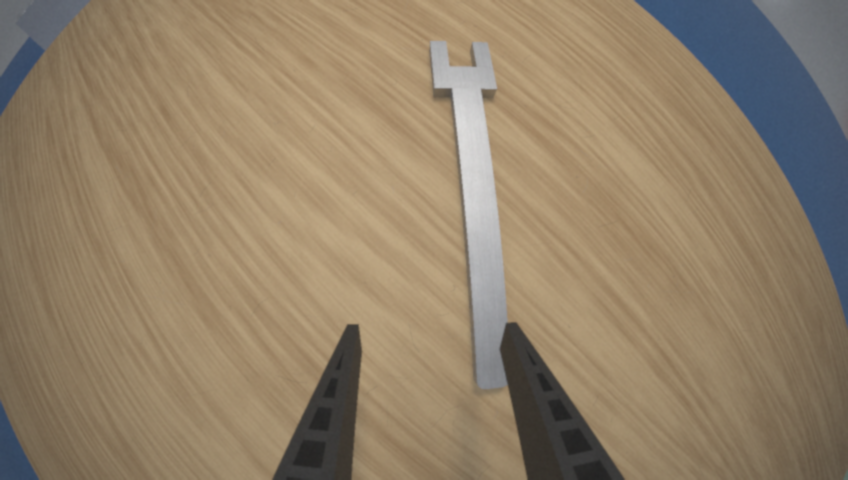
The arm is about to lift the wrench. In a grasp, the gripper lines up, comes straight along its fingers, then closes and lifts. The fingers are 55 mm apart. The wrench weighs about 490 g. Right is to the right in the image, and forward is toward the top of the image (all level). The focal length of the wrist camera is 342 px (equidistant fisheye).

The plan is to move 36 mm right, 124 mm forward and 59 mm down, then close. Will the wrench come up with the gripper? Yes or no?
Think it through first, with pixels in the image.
Open fingertips: (437, 124) and (520, 129)
Their height above the table: 13 mm
Way in: clear.
The fingers overlap it by 5 mm from their tips.
Width at the pads: 19 mm
Once gripped, the pads press on it head-on.
Weight: about 490 g
Center of mass: (475, 174)
The pads can hold that.
Answer: Yes

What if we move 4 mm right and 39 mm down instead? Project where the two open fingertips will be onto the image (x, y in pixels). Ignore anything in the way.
(378, 330) and (488, 329)

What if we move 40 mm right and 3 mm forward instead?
(464, 329) and (589, 321)
